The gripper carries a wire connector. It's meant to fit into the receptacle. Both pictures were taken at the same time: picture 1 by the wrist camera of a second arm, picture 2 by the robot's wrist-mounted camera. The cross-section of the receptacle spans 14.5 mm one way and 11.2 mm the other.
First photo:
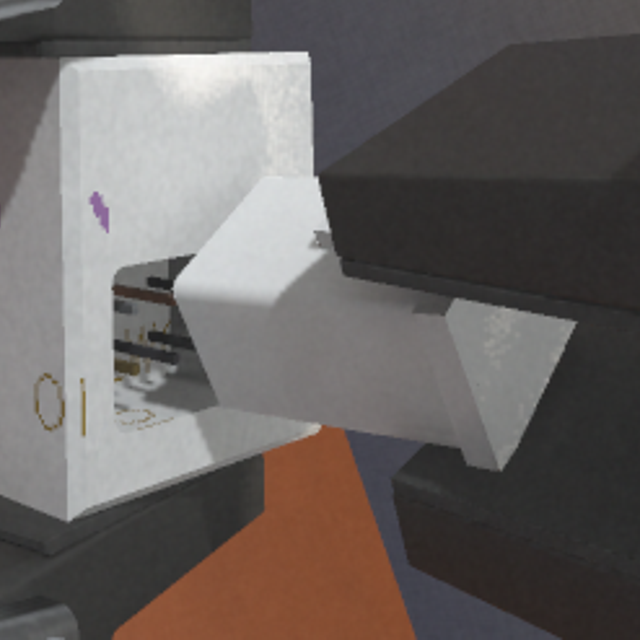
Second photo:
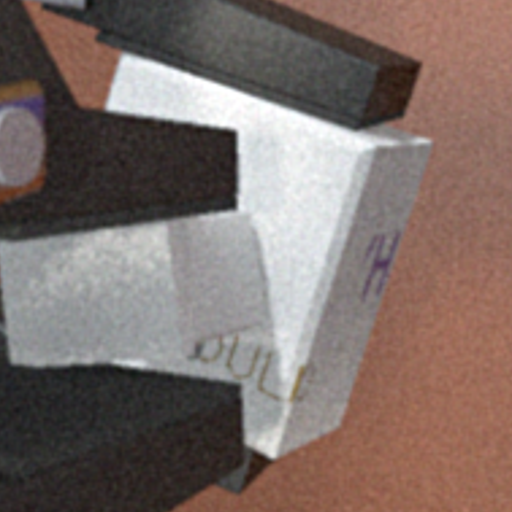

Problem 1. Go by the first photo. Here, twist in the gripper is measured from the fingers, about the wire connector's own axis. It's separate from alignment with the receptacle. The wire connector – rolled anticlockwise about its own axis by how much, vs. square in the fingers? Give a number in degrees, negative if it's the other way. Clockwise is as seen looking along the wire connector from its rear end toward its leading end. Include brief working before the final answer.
Across its leading end, its midline runs from [217, 225] to [268, 349]
Square in the fingers, that would run from [223, 219] to [262, 356]
So it's rolled about 9° anticlockwise
Answer: 9
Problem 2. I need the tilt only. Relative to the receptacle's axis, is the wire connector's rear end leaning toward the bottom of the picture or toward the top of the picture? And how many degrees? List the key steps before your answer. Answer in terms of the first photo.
Leading end at [243, 288]
20 mm back along its center line: [515, 311]
If it were straight, that would be at [505, 332]
The difference has a component of 22.7 px toward the top of the picture
At about 16.83 px/mm, that's 22.7 / 16.83 = 1.3 mm
Its rear end leans asin(1.3 / 20) = 4° that way, so its leading end points toward the bottom of the picture
Answer: 4° up
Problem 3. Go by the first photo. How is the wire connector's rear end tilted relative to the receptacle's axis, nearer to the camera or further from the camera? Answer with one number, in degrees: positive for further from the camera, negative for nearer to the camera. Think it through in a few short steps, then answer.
If it were straight, the wire connector would be seen about 51° from end-on
It's seen about 55° from end-on
Its rear end leans 55 - 51 = 4° further from the camera, so its leading end points nearer to the camera
Answer: 4
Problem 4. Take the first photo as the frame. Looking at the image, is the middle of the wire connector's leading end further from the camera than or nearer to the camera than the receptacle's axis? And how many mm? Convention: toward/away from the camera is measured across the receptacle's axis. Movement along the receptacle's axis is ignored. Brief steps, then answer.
The first photo: leading end at [243, 288], receptacle at [185, 335]
The second photo: leading end at [187, 270], receptacle at [151, 278]
Let g be the gap along the axis, d the offset away from the first photo's camera, and s the offset downward in the first photo
s ≈ -4.0 mm
In the first photo it looks 3.5 mm out along the axis: 0.76 g + 0.65 d + 0.02 s = 3.5
In the second photo it looks -3.5 mm out along the axis: 0.52 g - 0.56 d + 0.65 s = -3.5
Solving: g = 1.9 mm, d = 3.3 mm
Answer: 3.3 mm further
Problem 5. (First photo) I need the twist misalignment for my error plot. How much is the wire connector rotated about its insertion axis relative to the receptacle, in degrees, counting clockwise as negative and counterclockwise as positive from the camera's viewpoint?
28°
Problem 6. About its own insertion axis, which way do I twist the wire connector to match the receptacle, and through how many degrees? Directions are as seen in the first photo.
Clockwise, through 28 degrees.
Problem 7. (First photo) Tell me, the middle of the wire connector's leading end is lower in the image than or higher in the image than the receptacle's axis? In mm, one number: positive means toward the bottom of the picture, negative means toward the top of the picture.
-4.0
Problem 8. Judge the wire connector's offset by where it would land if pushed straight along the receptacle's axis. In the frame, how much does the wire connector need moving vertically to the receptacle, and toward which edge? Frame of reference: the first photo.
4.0 mm, toward the bottom edge
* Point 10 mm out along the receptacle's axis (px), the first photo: [300, 359]
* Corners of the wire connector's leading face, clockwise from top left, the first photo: [264, 171], [310, 290], [220, 414], [166, 285]
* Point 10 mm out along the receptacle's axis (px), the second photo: [95, 289]
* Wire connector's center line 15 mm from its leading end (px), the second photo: [115, 284]
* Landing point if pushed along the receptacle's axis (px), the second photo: [197, 268]
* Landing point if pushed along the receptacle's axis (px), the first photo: [223, 285]
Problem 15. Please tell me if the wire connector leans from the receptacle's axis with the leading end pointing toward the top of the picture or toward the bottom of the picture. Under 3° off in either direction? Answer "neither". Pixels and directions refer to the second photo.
neither
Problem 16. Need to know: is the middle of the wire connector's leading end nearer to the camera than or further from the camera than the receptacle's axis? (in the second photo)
Nearer
